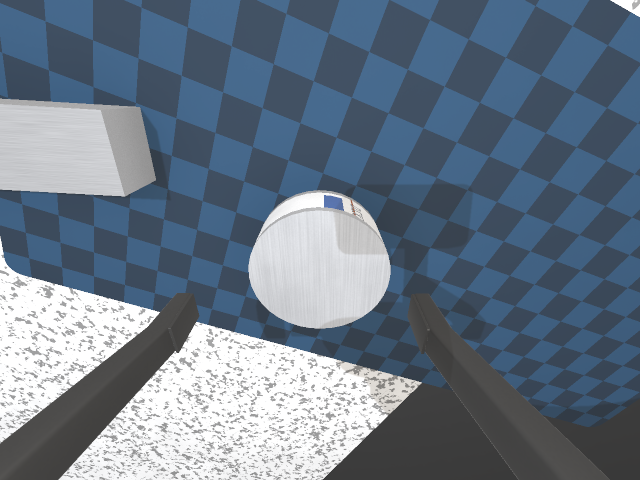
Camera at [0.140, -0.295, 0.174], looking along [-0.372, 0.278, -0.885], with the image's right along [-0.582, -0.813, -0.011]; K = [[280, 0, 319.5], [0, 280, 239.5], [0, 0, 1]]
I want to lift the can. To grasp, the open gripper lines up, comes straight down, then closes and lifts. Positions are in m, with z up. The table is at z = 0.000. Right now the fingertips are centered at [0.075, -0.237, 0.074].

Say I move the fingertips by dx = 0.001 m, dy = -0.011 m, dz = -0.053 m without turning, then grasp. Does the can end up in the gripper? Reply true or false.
true

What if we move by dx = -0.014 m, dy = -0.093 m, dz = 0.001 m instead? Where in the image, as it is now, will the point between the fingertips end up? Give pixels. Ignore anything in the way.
[517, 220]

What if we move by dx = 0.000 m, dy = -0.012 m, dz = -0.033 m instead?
[323, 255]

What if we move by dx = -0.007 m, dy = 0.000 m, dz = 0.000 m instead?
[311, 314]

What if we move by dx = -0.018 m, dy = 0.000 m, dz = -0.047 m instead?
[324, 272]

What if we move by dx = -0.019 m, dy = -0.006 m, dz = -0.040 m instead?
[333, 276]

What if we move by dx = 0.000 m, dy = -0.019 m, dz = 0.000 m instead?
[336, 285]

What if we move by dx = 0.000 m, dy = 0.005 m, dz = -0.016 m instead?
[296, 288]
